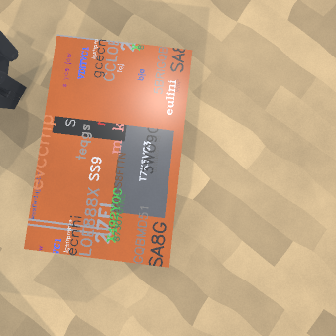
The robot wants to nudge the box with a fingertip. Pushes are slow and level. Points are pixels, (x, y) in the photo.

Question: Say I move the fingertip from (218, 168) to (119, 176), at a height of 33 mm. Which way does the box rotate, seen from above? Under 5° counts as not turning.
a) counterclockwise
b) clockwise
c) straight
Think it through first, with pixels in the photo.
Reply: In the photo, it goes mostly left.
The center of mass is at (114, 145).
The push's line passes below the center of mass.
Pushing left, below the center of mass, turns it clockwise.
Answer: b
